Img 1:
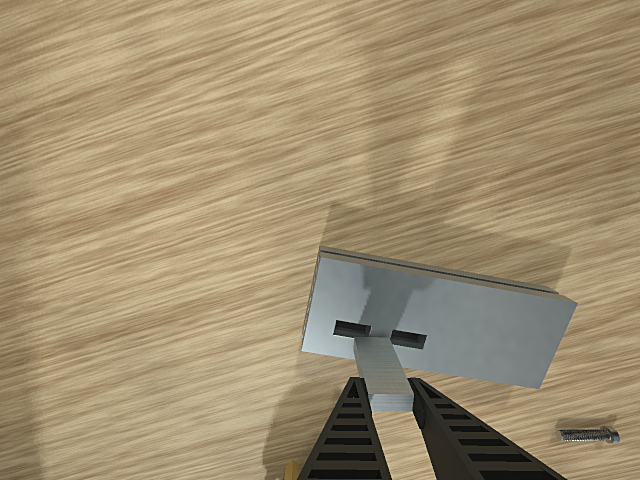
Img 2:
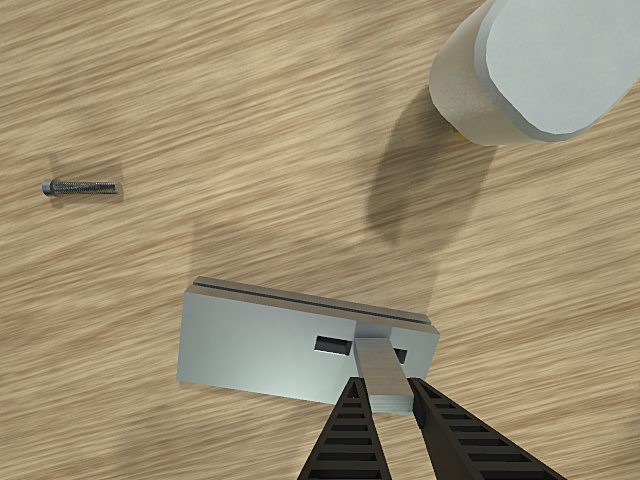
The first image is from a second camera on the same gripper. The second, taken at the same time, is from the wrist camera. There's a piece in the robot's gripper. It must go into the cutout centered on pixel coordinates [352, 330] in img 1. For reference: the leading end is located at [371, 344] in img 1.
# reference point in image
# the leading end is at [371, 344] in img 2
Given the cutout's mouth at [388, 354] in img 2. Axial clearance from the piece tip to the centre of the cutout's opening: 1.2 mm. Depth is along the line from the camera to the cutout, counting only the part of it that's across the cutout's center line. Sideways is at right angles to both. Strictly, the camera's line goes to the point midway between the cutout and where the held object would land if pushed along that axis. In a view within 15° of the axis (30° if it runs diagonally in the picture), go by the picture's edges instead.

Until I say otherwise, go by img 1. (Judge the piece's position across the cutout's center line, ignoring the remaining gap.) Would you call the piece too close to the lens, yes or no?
No

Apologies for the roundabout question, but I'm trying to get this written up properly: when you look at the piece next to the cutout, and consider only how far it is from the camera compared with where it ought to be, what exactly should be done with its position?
Move it closer to the camera

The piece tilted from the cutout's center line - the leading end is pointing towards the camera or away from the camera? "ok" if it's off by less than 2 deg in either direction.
ok

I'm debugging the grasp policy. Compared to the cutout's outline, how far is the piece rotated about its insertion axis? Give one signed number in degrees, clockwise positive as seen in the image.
-10°

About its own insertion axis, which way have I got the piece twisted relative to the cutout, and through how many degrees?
Counterclockwise, through 10 degrees.

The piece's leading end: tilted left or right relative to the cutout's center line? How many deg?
0 deg

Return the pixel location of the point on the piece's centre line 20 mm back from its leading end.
[381, 376]

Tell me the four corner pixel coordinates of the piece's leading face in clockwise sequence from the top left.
[354, 336], [389, 337], [387, 351], [353, 350]

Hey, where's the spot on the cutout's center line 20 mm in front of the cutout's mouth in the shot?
[359, 361]

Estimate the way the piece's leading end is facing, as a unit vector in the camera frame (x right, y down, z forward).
[-0.01, -0.26, 0.97]

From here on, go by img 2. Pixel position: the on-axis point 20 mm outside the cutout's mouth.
[401, 388]

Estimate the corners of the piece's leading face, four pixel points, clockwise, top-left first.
[354, 337], [389, 338], [387, 352], [353, 351]

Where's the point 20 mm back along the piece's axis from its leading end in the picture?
[381, 377]

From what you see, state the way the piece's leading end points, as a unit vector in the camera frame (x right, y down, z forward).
[-0.01, -0.26, 0.97]

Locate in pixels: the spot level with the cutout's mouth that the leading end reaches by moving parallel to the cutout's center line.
[370, 343]

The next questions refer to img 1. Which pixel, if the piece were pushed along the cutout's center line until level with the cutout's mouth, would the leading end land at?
[370, 342]
